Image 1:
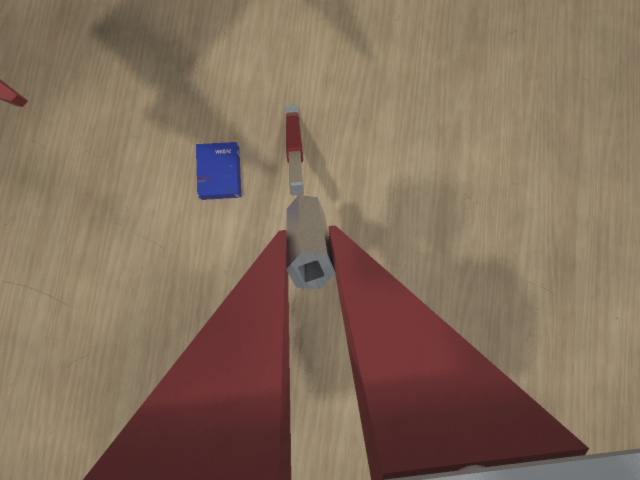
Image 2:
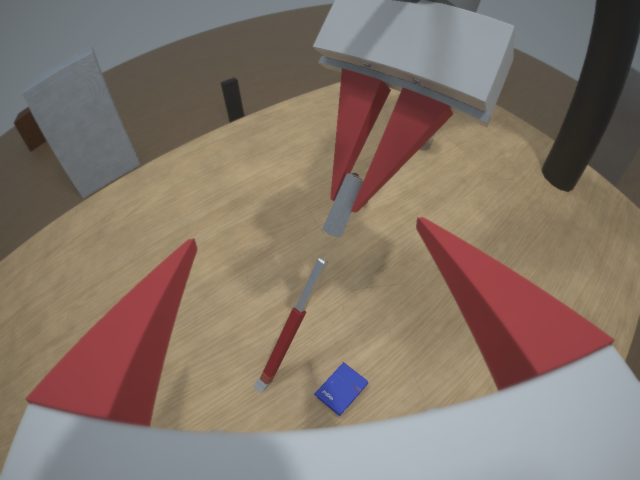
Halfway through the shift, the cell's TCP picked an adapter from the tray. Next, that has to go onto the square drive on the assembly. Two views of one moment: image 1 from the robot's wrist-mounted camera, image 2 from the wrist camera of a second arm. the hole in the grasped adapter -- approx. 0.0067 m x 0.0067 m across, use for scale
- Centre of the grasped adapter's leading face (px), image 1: [305, 210]
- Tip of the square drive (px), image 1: [296, 189]
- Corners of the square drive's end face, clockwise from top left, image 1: [290, 184], [301, 183], [303, 194], [291, 195]
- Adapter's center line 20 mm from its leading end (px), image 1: [307, 235]
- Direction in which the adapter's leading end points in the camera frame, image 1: [-0.08, -0.53, 0.85]
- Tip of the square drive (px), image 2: [323, 259]
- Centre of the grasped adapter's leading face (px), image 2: [332, 232]
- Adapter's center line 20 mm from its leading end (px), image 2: [344, 206]
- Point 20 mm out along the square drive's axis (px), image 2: [335, 234]
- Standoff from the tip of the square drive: 19.9 mm
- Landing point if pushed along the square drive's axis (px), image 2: [320, 257]
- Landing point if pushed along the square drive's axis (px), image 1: [303, 190]

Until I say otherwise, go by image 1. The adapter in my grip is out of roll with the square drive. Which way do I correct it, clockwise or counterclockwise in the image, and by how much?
Clockwise, by 16.9°.

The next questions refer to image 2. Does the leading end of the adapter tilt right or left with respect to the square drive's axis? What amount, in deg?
0.3° right
